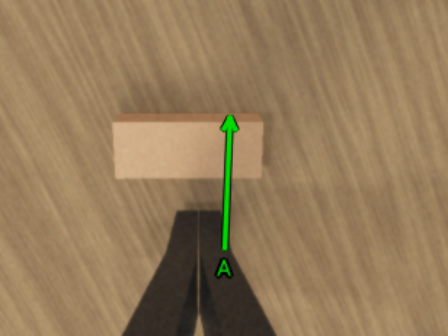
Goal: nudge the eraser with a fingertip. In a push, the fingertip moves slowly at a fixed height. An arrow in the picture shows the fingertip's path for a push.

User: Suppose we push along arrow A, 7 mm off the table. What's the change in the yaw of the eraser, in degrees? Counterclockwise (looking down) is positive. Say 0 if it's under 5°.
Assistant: 55
